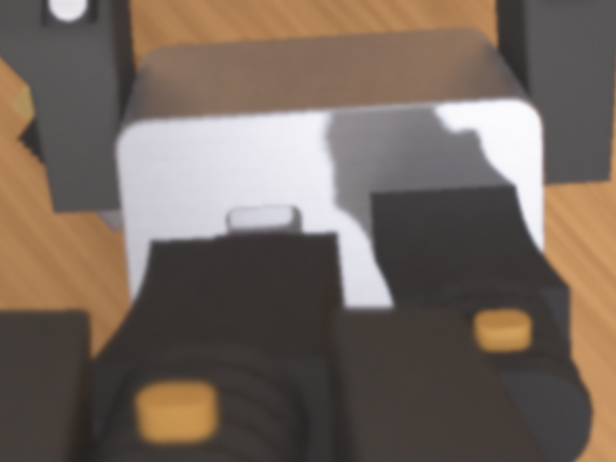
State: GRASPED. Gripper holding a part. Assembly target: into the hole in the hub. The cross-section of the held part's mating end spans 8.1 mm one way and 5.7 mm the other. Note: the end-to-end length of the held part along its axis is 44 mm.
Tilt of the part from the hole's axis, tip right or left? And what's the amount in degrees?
right, 6 degrees
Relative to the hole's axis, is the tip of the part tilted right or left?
right
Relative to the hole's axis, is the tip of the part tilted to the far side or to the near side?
far side
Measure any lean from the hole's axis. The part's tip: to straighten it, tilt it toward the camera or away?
Toward, by 5°.
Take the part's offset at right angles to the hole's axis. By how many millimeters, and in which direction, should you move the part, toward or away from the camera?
11.1 mm away from the camera
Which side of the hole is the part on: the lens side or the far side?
the lens side
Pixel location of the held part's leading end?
(254, 259)
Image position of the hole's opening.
(265, 232)
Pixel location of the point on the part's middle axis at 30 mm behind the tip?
(207, 431)
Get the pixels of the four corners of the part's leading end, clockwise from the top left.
(212, 234), (290, 230), (295, 284), (218, 287)
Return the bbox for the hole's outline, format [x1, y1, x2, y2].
[227, 206, 302, 259]
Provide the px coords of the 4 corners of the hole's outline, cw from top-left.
(227, 210), (299, 206), (302, 255), (231, 259)
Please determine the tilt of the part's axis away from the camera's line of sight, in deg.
24 degrees
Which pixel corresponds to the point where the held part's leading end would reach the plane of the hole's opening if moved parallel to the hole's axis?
(253, 147)
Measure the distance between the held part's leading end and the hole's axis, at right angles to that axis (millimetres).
11.2 mm
